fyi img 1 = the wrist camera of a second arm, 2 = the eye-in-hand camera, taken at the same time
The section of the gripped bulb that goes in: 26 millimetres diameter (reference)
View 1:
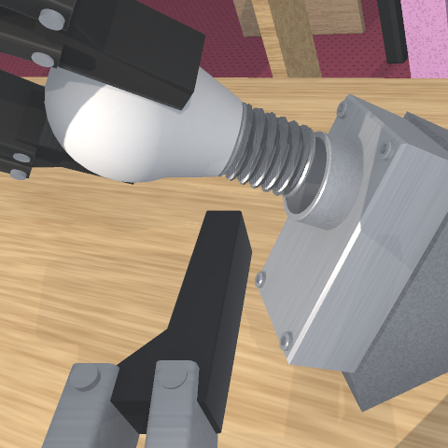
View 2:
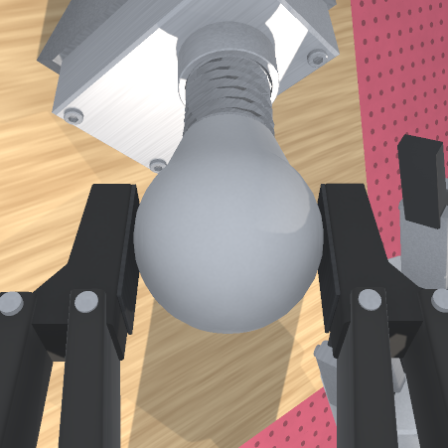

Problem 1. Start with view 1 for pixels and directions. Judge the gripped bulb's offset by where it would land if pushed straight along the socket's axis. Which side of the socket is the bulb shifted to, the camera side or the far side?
The far side, 2 mm.
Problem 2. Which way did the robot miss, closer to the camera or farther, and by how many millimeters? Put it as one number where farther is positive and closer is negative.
+2 mm
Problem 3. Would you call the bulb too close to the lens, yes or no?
No
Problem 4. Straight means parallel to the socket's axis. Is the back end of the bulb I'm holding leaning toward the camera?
No.
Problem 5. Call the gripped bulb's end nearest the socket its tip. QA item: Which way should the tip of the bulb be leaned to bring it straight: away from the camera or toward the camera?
The tip should be leaned 3.2° away from the camera.
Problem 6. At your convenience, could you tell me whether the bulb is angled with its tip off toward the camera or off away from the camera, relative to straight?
Toward
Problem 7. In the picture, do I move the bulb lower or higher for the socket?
Move it lower in the picture.
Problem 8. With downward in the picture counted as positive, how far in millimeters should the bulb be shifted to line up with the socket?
+3 mm
